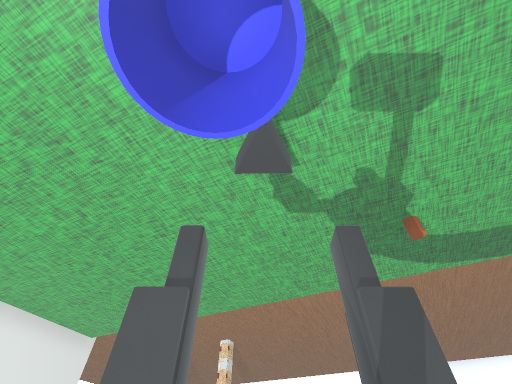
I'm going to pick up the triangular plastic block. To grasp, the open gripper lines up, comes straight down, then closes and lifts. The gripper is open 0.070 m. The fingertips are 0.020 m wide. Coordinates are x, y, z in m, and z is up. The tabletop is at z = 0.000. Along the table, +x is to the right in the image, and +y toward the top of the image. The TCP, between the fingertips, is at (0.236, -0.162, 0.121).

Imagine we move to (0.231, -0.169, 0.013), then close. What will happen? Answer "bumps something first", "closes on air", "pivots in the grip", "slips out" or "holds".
holds

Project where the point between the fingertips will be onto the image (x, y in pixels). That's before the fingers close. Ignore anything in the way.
(259, 140)

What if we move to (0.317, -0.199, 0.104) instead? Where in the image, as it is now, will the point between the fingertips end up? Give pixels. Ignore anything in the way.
(381, 248)

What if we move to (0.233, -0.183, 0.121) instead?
(262, 255)
